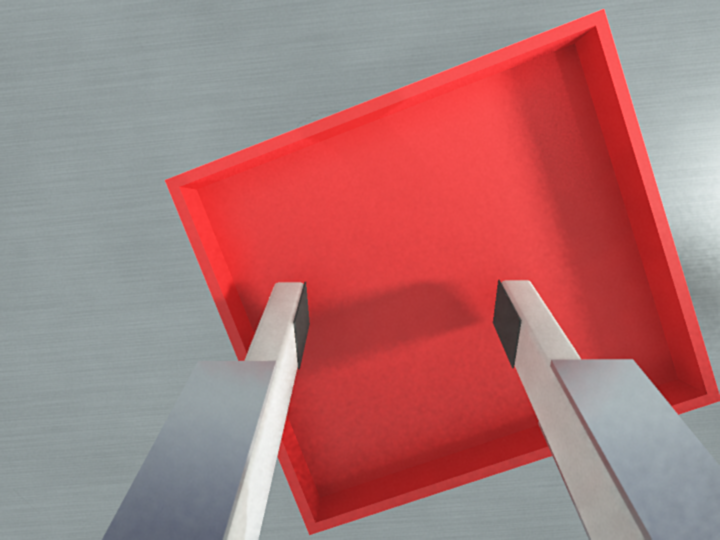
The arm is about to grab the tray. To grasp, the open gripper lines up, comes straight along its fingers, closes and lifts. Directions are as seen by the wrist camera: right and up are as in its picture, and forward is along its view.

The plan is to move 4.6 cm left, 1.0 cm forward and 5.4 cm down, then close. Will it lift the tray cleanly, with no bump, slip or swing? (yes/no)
yes

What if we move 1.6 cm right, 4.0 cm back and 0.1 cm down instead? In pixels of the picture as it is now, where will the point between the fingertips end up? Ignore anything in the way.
[468, 316]
